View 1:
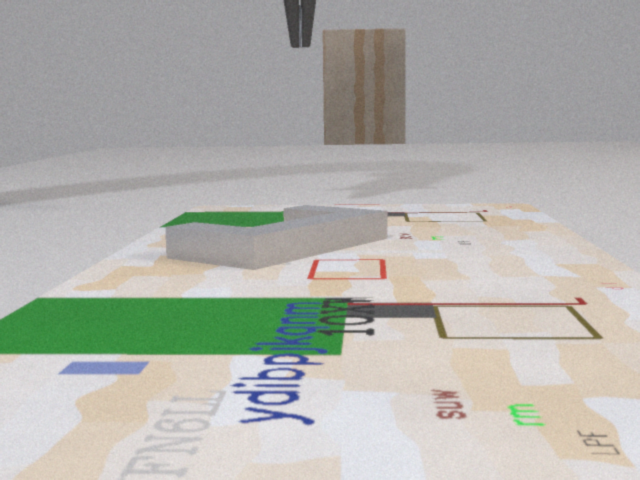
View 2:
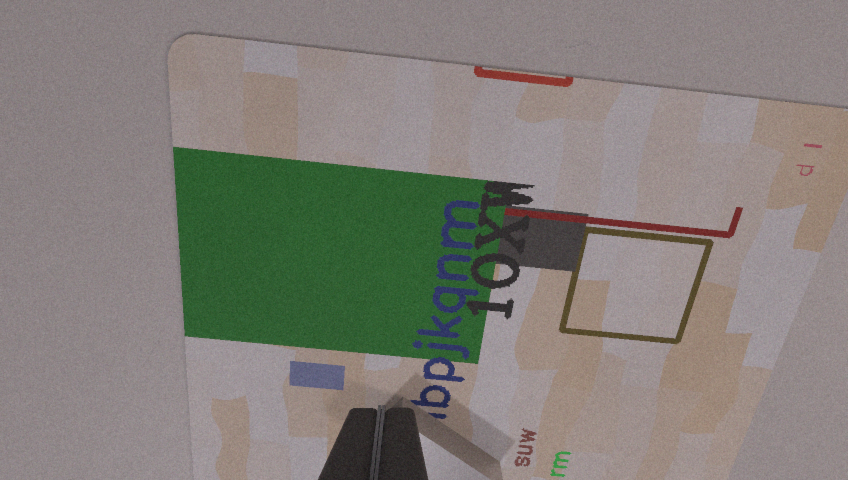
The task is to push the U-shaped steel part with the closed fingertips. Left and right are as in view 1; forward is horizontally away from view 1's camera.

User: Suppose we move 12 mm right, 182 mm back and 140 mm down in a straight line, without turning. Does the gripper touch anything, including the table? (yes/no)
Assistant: yes
